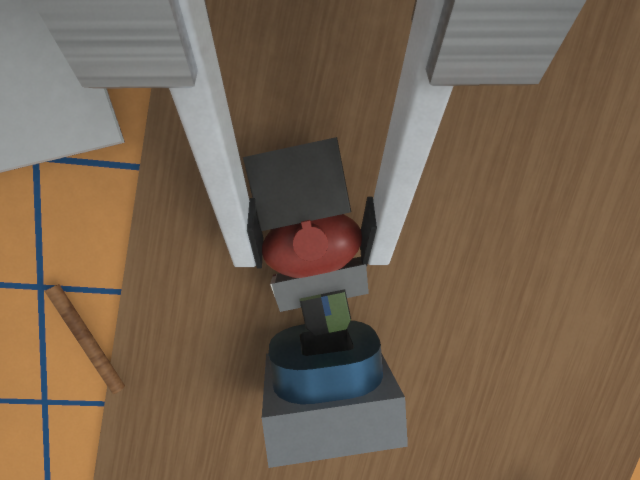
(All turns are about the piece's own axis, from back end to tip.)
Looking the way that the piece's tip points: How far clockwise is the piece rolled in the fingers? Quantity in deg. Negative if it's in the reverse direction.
0

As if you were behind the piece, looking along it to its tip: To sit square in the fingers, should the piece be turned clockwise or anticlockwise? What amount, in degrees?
0°
